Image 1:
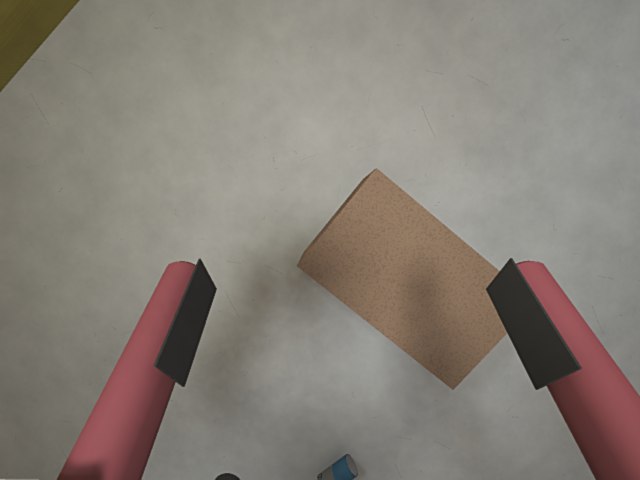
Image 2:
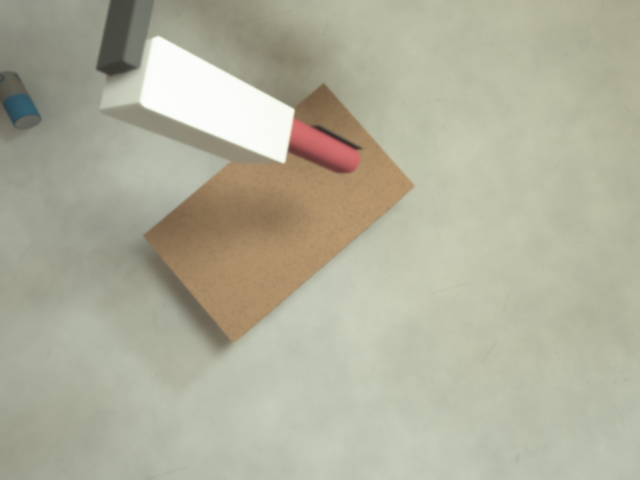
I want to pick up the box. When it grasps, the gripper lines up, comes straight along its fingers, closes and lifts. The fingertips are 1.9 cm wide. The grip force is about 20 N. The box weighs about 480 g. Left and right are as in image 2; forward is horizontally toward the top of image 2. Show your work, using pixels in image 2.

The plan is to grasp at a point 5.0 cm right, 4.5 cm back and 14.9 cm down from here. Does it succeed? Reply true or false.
Open fingertips: [399, 247] and [419, 122]
Their height above the table: 8.3 cm
Way in: clear.
The fingers overlap it by 1.0 cm from their tips.
They meet a corner or a slope.
That's too steep for friction to hold.
Answer: false
